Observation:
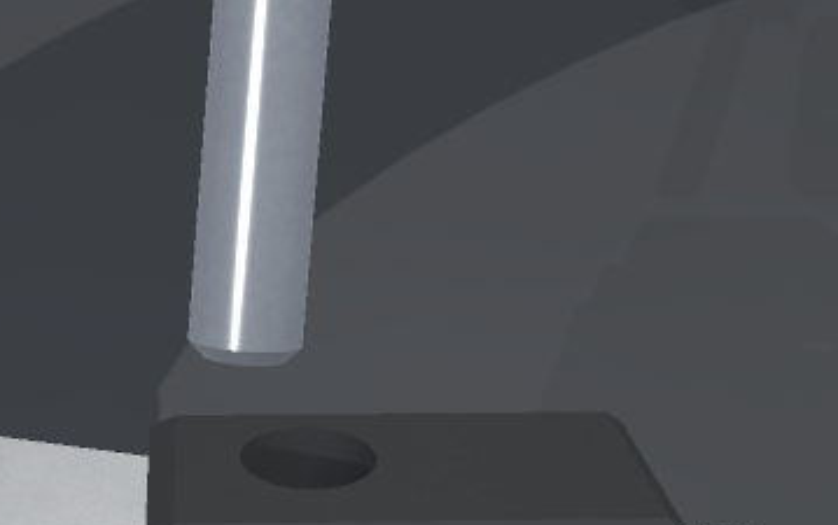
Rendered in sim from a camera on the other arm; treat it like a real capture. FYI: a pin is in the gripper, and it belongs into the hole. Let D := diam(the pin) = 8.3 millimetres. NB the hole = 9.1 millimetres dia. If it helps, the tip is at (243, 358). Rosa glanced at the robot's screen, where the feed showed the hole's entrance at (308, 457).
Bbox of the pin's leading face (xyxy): [203, 351, 284, 366]
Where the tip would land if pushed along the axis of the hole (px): (243, 385)
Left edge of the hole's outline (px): (240, 455)
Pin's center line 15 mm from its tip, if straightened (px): (246, 159)

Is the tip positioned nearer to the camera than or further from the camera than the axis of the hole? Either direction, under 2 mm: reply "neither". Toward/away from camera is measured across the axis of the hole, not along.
Further

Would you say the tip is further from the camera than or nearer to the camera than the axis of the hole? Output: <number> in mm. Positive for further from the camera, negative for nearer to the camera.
11.4
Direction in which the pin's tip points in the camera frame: [-0.08, 0.99, 0.11]

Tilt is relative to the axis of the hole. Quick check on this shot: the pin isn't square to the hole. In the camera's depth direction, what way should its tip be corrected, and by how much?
Away from the camera, 14°

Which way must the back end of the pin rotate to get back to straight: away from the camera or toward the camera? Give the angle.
Toward the camera, 14°
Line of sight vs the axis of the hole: 63°

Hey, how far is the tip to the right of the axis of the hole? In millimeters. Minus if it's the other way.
-4.6

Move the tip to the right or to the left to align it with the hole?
Right

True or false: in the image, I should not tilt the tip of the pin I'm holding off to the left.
True
